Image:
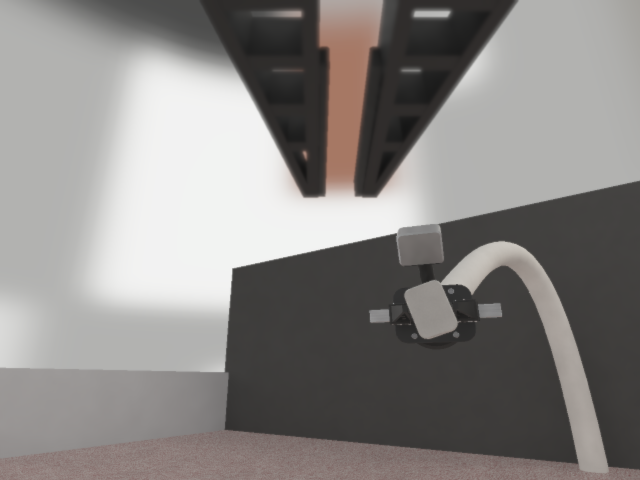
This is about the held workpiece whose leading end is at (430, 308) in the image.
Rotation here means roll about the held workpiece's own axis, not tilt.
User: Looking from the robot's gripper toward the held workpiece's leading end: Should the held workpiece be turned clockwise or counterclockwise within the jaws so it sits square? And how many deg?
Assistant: 17° counterclockwise
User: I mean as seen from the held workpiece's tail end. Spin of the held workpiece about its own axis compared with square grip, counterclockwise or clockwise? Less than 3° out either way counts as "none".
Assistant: clockwise
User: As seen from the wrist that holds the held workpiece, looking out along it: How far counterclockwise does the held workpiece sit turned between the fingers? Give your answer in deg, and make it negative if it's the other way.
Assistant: -17
